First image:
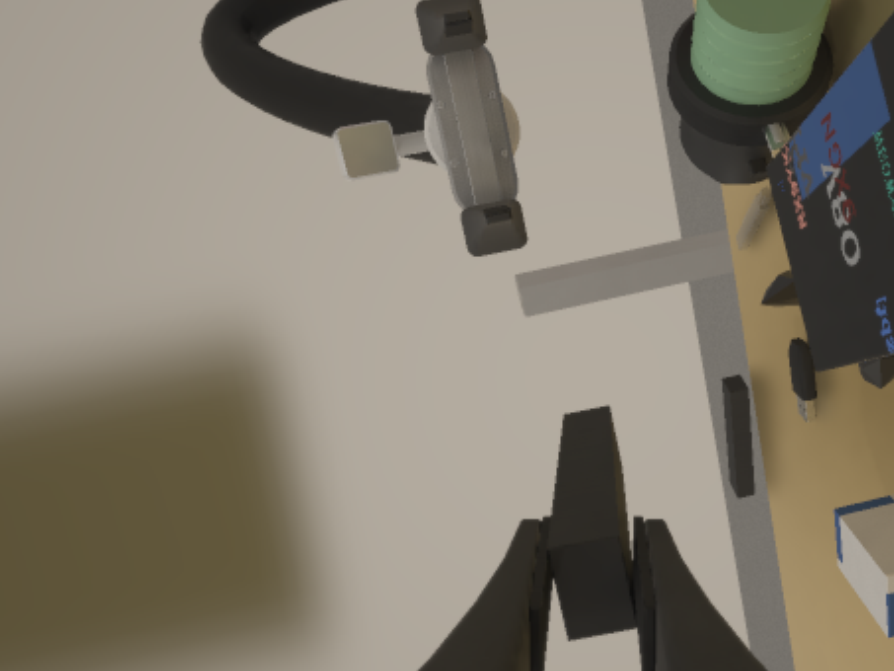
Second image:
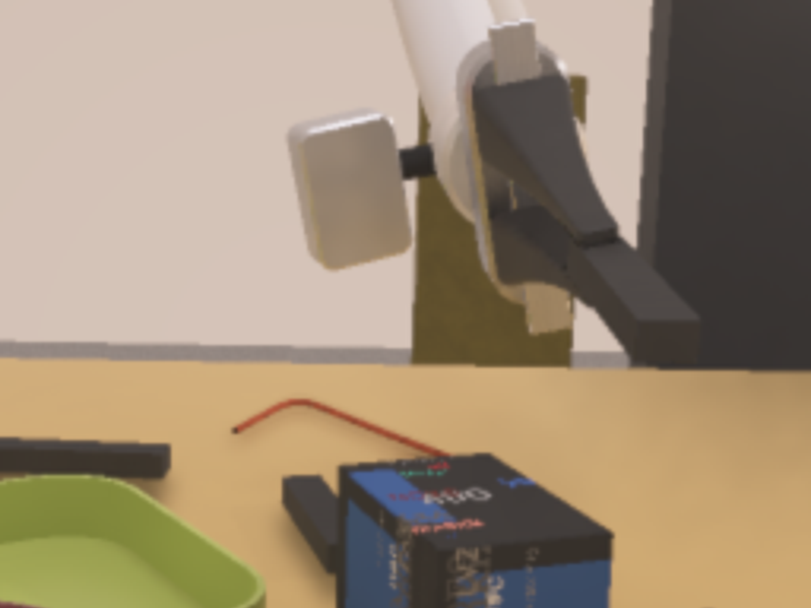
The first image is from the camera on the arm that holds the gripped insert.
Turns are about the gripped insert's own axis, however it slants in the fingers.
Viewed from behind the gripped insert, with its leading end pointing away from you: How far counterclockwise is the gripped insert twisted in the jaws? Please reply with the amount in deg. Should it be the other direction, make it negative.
11

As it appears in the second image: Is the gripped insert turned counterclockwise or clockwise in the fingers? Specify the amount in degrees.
clockwise, 11 degrees

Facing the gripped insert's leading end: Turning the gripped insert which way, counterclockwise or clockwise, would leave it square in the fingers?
counterclockwise

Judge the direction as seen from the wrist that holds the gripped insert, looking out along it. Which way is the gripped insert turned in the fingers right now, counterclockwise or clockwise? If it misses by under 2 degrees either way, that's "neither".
counterclockwise
